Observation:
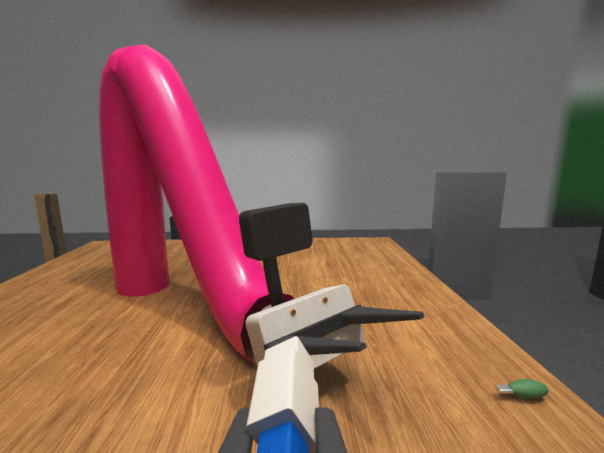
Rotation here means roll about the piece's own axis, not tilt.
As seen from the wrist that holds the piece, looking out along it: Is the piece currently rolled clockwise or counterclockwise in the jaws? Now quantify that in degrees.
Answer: 28.1° counterclockwise
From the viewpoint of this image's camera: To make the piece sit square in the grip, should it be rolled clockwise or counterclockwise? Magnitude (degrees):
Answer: 28.1° clockwise
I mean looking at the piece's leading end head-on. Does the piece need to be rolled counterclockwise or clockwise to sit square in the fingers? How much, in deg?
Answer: 28.1° counterclockwise
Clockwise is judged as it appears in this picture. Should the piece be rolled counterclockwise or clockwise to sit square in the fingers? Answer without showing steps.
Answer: clockwise
